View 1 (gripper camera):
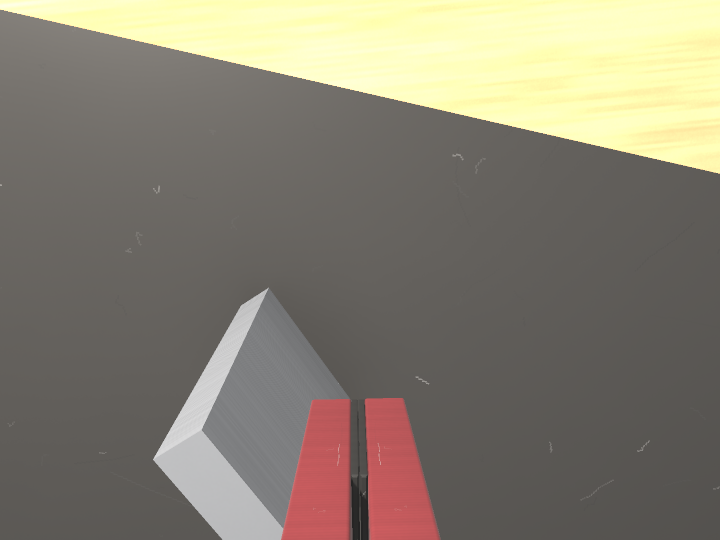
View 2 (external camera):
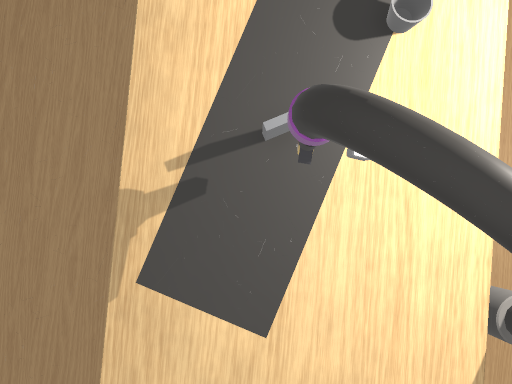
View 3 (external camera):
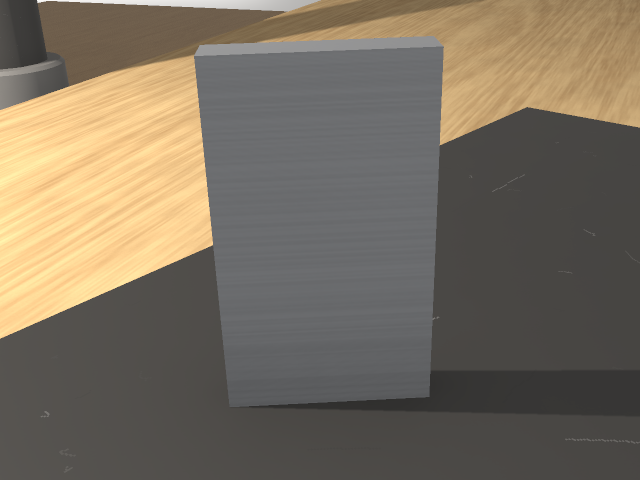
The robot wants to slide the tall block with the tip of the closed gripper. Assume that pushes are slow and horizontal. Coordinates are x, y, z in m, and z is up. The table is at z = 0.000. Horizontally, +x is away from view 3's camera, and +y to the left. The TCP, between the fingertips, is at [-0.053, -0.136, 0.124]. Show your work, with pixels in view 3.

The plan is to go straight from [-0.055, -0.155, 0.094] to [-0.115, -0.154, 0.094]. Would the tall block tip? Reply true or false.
Center of mass: [323, 235]
Path: [321, 83] to [320, 140]
The push is 0.094 m up, and the edge of the base is 0.007 m past the center of mass.
Tipping takes table friction over about 0.1, and most tables have more.
Answer: true
